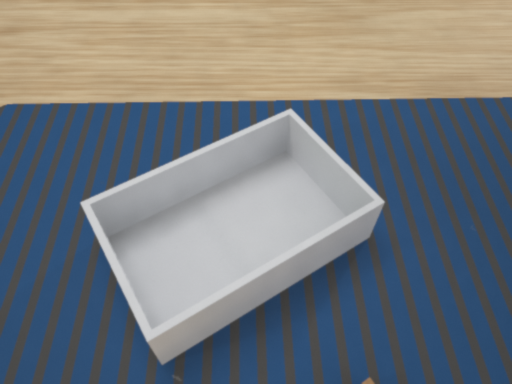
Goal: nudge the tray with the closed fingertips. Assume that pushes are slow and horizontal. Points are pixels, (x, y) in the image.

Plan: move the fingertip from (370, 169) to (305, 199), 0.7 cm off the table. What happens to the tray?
It slides along with almost no turn.
